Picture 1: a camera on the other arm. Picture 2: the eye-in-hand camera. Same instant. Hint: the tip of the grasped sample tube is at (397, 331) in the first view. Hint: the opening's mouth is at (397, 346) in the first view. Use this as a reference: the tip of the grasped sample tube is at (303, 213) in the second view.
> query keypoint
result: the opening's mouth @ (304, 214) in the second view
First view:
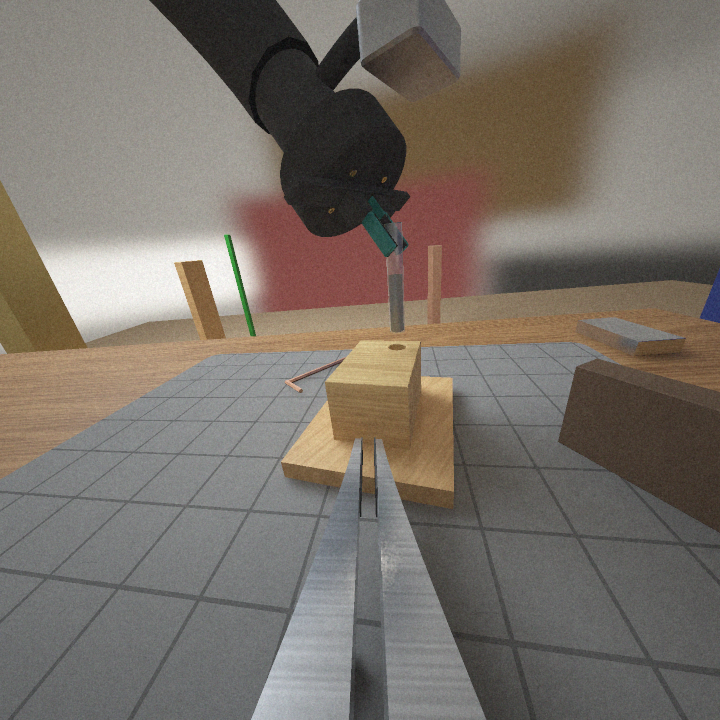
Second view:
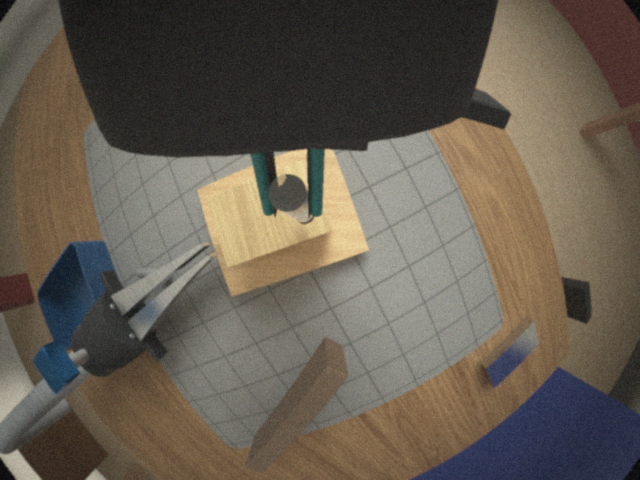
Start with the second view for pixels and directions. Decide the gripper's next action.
It's lined up and straight, so slide it straight in.
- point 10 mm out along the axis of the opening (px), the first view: (397, 334)
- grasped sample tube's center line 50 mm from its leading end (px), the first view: (394, 262)
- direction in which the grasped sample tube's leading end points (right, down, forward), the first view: [0.09, 0.92, 0.39]
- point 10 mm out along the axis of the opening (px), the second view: (303, 212)
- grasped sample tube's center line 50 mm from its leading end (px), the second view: (295, 202)
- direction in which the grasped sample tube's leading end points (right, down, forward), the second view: [0.00, -0.03, 1.00]
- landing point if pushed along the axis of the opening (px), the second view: (304, 214)
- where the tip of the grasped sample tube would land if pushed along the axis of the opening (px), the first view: (398, 346)
